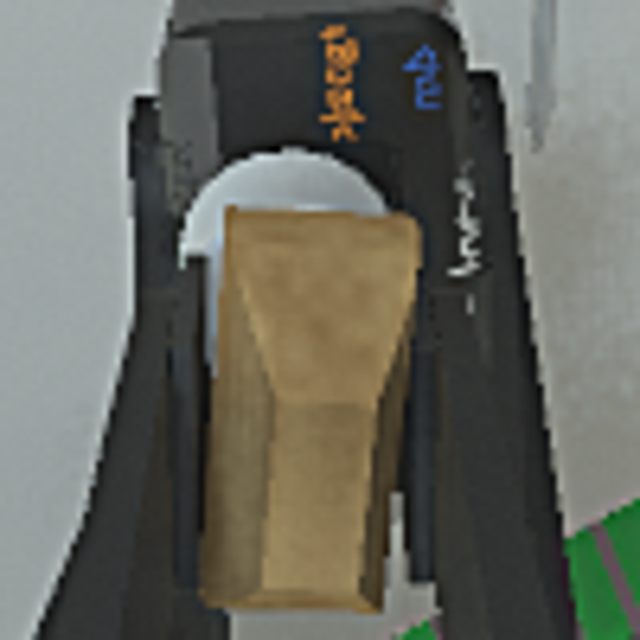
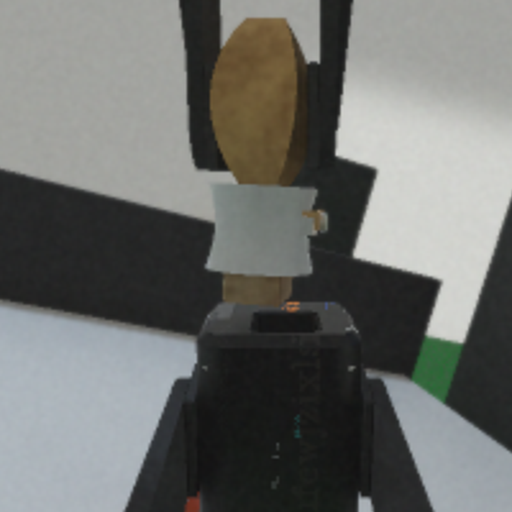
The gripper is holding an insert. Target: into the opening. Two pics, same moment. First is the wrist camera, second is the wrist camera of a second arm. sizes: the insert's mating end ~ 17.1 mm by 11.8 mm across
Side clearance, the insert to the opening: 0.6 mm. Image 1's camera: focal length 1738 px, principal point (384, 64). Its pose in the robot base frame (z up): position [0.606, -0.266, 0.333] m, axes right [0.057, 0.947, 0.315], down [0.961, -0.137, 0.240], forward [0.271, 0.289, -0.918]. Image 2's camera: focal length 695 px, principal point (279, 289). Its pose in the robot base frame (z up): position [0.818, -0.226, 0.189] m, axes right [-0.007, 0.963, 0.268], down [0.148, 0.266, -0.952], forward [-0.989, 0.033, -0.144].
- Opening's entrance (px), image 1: (337, 226)
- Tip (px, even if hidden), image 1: (283, 245)
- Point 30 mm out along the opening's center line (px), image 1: (345, 350)
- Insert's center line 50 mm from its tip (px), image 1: (314, 466)
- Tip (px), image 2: (258, 299)
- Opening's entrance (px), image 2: (285, 321)
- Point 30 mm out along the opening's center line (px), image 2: (286, 177)
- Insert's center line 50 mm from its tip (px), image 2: (271, 54)
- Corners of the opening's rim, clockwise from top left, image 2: (256, 312), (314, 312), (319, 331), (253, 331)
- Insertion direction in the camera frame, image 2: [0.00, 0.98, 0.17]
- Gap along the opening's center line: 5 mm
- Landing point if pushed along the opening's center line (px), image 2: (258, 320)
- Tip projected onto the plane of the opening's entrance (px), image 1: (283, 228)

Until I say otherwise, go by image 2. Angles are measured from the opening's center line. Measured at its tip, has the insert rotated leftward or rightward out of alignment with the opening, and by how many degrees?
Leftward, 3°

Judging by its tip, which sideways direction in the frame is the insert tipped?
Left

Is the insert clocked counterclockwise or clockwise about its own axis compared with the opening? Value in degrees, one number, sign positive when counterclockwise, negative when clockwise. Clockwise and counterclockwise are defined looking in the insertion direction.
-9

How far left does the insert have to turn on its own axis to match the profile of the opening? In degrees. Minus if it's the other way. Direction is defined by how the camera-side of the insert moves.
-9

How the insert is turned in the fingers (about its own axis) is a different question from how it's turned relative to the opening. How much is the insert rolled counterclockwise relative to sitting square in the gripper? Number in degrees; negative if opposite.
-5

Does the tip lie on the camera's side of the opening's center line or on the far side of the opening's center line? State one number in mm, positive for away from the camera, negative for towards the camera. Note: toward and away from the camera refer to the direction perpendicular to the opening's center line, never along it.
0

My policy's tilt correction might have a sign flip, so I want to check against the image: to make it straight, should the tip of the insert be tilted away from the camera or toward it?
The tip should be tilted away from the camera.

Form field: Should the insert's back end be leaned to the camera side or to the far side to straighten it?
The back end should be leaned 3° to the camera side.

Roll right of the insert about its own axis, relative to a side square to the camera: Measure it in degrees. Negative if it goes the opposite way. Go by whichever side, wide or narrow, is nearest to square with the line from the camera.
-10

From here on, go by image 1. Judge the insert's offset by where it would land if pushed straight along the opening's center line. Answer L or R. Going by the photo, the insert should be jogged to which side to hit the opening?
R

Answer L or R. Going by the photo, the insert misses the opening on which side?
L
